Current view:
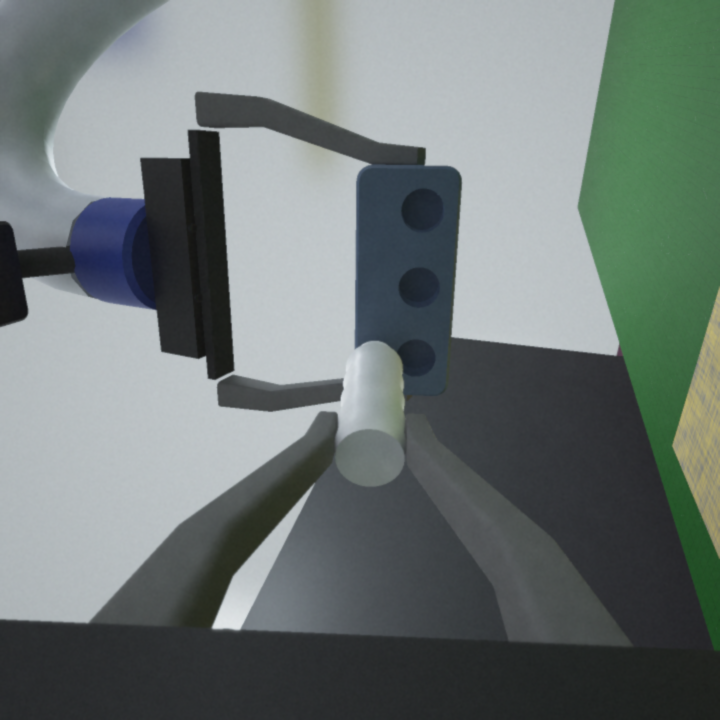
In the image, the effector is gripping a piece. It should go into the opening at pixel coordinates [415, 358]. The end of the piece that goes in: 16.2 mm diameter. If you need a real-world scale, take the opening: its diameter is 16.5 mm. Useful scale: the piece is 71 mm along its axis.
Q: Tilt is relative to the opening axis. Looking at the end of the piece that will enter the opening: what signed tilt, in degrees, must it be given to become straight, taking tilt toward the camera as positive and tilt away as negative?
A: -6.0°
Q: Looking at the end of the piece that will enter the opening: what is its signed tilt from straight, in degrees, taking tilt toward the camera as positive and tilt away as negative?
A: 6.0°
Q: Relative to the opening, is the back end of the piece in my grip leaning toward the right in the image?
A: Yes
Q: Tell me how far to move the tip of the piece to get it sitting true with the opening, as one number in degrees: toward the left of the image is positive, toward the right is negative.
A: -2.3°
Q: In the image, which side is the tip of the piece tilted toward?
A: Left
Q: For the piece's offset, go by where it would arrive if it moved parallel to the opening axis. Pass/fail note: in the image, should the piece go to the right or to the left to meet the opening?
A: To the right
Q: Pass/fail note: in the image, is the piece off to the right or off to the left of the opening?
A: Off to the left
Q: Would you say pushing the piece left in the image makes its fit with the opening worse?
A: Yes
